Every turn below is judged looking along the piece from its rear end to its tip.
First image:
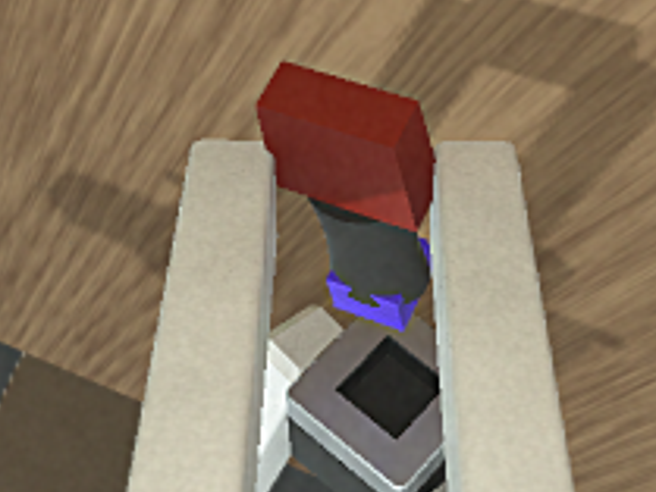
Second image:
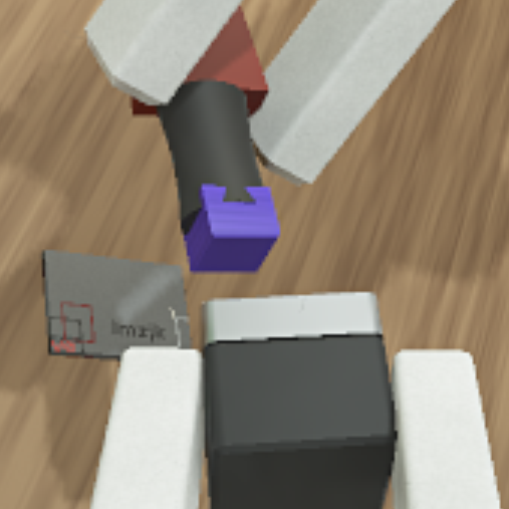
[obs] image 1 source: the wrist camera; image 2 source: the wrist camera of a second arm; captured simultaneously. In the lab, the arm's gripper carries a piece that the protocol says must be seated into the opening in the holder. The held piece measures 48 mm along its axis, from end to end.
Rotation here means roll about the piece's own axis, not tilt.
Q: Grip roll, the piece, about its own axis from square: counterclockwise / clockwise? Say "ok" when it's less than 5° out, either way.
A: clockwise

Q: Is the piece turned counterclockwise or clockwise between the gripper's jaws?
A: clockwise
